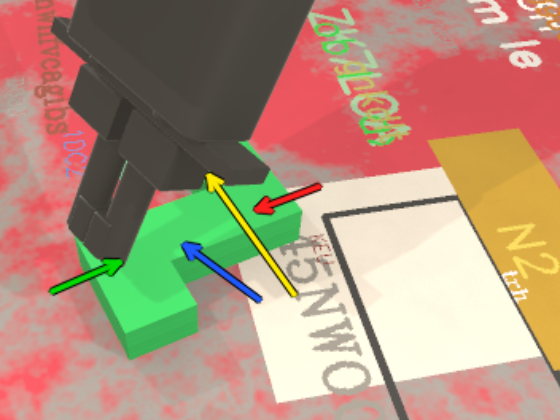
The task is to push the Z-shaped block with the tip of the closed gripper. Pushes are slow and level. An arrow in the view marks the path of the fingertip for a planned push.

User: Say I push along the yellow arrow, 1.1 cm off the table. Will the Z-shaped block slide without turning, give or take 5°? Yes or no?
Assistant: No
